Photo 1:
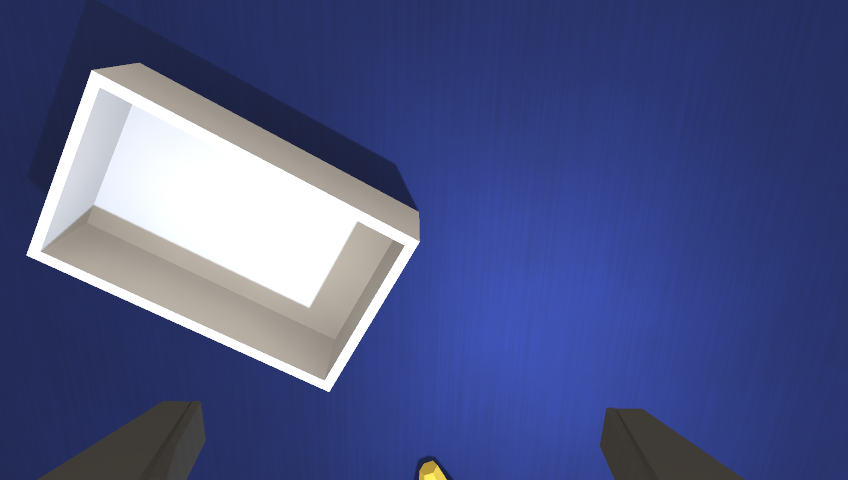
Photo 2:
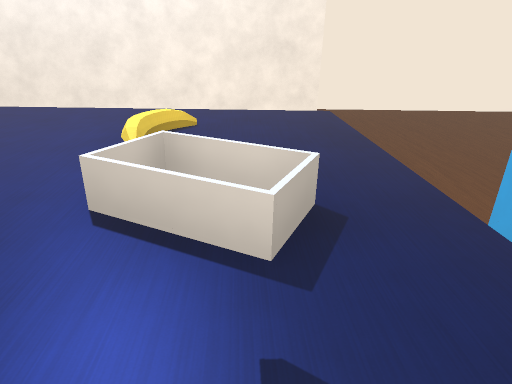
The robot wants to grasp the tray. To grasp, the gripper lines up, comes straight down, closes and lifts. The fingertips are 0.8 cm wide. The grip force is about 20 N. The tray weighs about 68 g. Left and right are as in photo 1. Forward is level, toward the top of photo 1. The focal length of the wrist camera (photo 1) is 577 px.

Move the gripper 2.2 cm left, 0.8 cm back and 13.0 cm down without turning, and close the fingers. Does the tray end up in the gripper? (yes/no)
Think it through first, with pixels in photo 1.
Open fingertips: (265, 218) and (442, 222)
Their height above the table: 2.1 cm
Way in: clear.
The fingers overlap it by 1.4 cm from their tips.
Width at the pads: 2.2 cm
Once gripped, the pads press on it about 20° from head-on.
Weight: about 68 g
Center of mass: (240, 227), 6.2 cm horizontally from the middle of where it's gripped
The pads can hold that.
Answer: yes
